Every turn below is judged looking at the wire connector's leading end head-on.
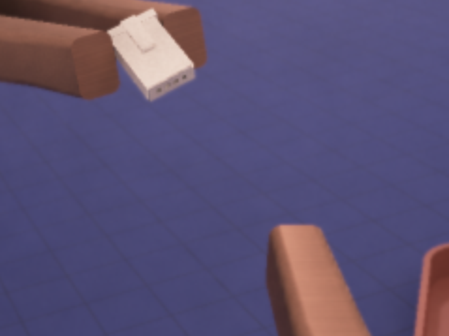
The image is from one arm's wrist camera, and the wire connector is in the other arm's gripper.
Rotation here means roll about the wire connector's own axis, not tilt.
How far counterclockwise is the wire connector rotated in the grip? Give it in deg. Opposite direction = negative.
16.8

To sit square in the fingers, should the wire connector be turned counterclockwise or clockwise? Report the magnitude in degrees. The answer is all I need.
Clockwise, 16.8°
